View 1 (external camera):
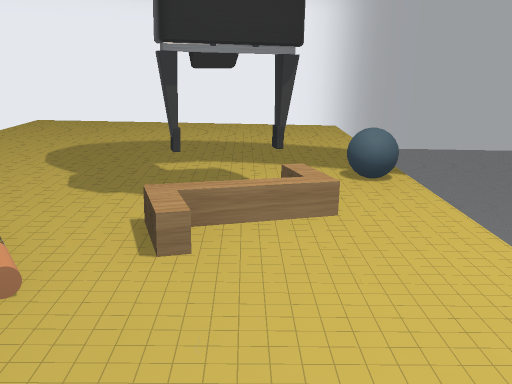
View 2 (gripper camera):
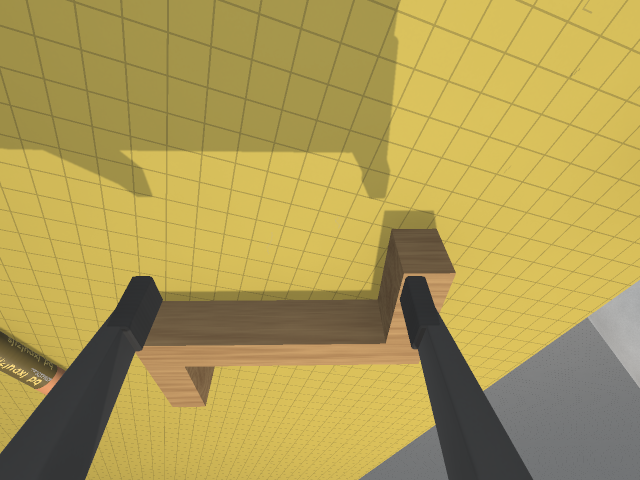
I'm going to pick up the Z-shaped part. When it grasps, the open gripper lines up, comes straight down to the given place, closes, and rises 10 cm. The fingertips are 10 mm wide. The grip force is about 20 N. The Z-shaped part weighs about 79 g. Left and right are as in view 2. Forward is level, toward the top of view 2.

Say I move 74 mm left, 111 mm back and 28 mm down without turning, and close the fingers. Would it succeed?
Yes.

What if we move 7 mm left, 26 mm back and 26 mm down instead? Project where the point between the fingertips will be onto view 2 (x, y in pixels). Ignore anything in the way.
(275, 280)

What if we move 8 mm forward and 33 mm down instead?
(285, 209)
